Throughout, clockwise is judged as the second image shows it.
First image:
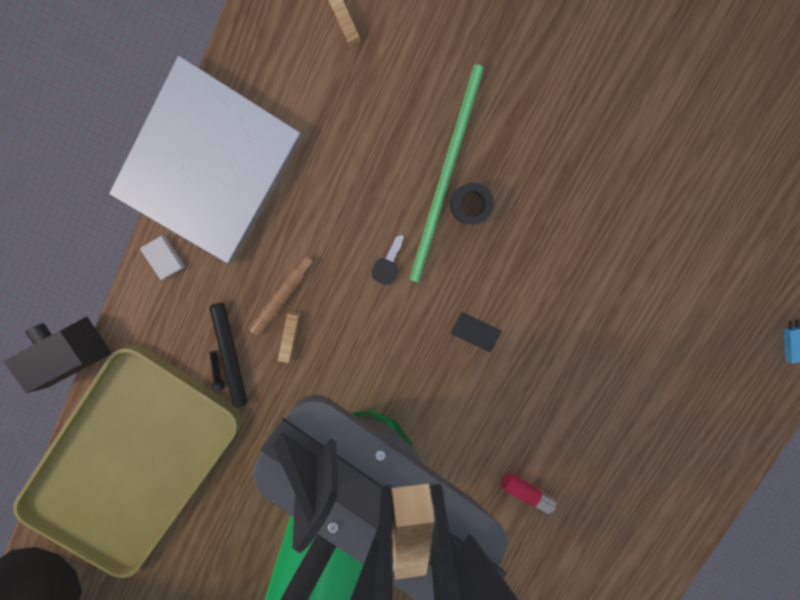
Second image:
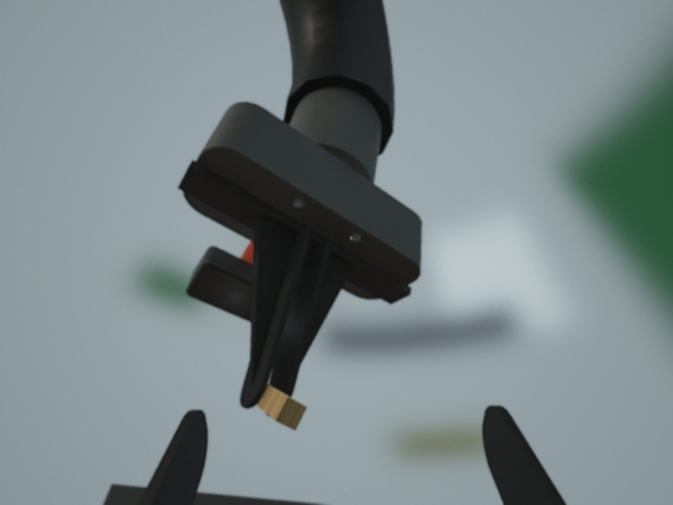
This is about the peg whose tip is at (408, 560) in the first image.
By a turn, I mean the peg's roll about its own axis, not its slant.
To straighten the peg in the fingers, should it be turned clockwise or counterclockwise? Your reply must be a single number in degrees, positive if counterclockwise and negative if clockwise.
+7
